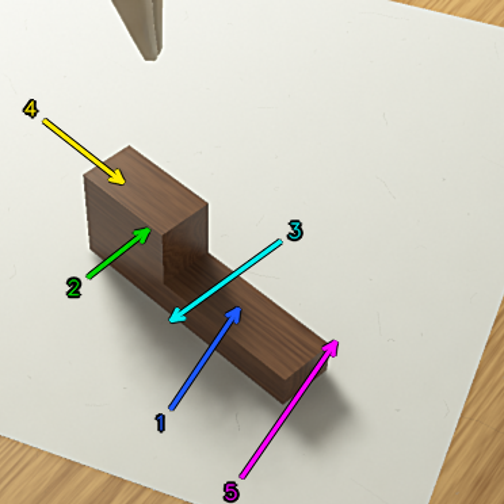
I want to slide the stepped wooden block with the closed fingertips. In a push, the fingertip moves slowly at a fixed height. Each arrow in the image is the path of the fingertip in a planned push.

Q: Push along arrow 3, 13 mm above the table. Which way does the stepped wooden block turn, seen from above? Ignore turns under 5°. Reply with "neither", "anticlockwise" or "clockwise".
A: clockwise
